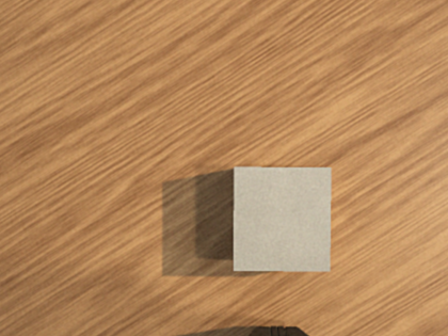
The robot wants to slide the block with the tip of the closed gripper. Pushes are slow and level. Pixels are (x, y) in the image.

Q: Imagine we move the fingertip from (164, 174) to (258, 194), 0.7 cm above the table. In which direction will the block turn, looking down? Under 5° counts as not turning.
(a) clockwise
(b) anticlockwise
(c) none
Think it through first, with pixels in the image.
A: In the image, it goes mostly right.
The center of mass is at (280, 216).
The push's line passes above the center of mass.
Pushing right, above the center of mass, turns it clockwise.
Answer: a
